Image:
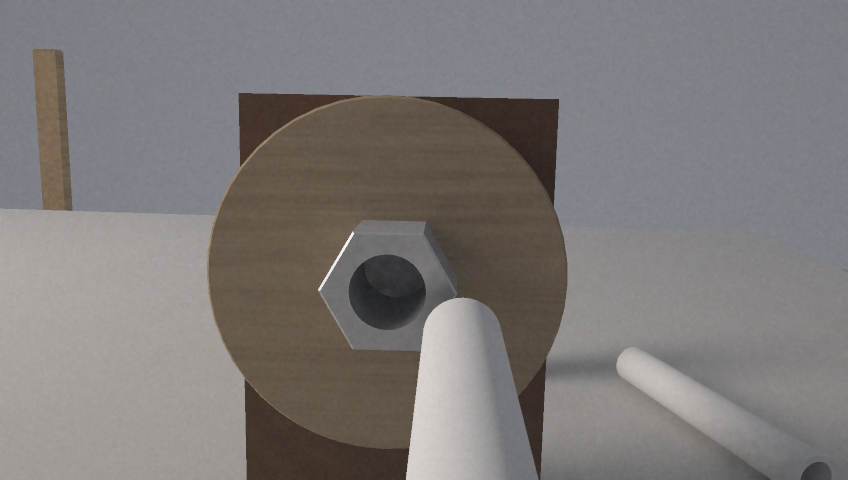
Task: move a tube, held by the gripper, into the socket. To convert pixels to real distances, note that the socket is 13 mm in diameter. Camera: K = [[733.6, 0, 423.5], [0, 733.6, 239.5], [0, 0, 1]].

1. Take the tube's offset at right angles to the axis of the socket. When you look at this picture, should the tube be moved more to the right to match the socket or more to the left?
left
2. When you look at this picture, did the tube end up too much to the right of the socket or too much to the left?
right
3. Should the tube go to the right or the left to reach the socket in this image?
The left
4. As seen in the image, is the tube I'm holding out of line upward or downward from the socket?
downward
